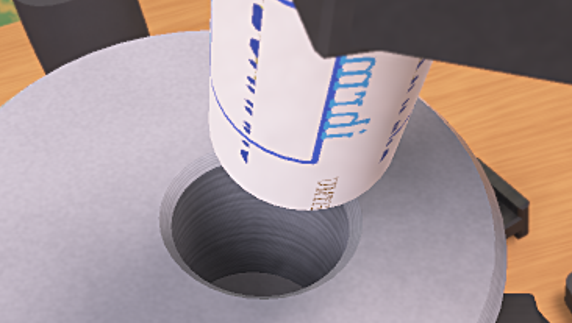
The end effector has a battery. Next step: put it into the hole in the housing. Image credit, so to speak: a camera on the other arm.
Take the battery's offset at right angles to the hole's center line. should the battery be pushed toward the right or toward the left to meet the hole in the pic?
toward the left
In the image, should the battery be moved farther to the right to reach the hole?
No
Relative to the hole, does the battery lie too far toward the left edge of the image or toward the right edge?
It lies too far toward the right edge.
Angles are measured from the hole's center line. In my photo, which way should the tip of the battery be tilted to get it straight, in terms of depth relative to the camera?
Toward the camera
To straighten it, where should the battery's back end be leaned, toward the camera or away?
It should be leaned away from the camera.
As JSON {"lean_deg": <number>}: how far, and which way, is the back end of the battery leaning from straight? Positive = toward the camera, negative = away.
{"lean_deg": 17.3}
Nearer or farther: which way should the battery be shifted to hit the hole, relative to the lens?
Nearer
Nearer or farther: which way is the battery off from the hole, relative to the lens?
Farther
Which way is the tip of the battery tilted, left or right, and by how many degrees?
Left, 2.6 degrees
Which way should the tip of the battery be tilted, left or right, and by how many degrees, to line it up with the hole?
Right, 2.6 degrees
